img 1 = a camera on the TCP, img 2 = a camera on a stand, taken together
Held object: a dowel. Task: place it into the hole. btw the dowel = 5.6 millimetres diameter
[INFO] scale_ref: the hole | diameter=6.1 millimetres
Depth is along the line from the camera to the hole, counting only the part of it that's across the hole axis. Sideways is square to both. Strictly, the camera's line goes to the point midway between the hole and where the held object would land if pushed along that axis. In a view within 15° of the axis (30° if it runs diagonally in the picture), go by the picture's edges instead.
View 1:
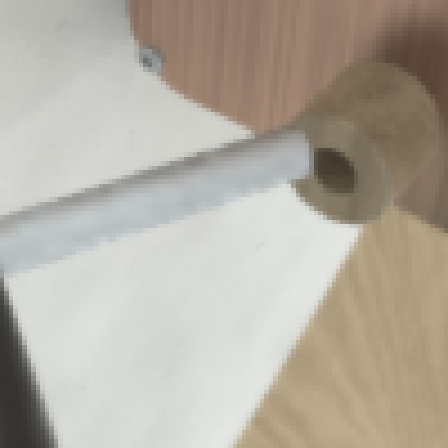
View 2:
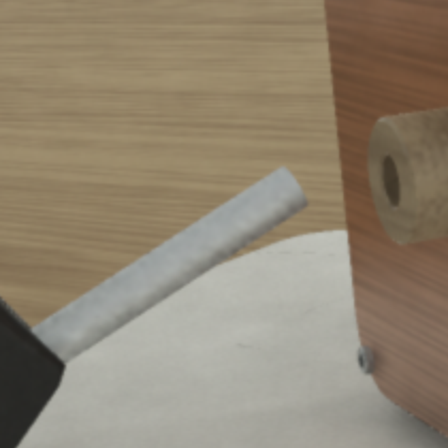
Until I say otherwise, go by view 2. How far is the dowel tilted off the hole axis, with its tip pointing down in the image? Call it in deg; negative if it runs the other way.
-23
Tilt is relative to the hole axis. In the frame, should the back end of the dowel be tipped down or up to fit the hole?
up
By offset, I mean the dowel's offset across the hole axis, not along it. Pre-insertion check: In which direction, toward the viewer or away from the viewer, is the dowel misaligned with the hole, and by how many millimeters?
Away from the viewer, 9 mm
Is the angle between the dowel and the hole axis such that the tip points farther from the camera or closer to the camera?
Closer
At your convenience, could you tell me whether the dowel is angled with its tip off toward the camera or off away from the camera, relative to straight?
Toward
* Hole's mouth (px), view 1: (331, 171)
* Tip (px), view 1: (296, 151)
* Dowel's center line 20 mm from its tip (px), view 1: (123, 207)
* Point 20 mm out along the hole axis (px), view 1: (230, 274)
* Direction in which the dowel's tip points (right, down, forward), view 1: [0.92, -0.31, 0.25]
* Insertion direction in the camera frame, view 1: [0.68, -0.57, 0.47]
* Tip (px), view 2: (295, 186)
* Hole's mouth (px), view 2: (389, 181)
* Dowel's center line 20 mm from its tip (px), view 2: (153, 278)
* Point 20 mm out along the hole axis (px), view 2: (224, 208)
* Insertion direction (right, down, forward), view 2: [0.95, -0.17, 0.27]
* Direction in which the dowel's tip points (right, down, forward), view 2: [0.83, -0.55, 0.12]
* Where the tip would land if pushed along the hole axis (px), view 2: (363, 175)
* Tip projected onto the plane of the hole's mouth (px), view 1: (338, 109)
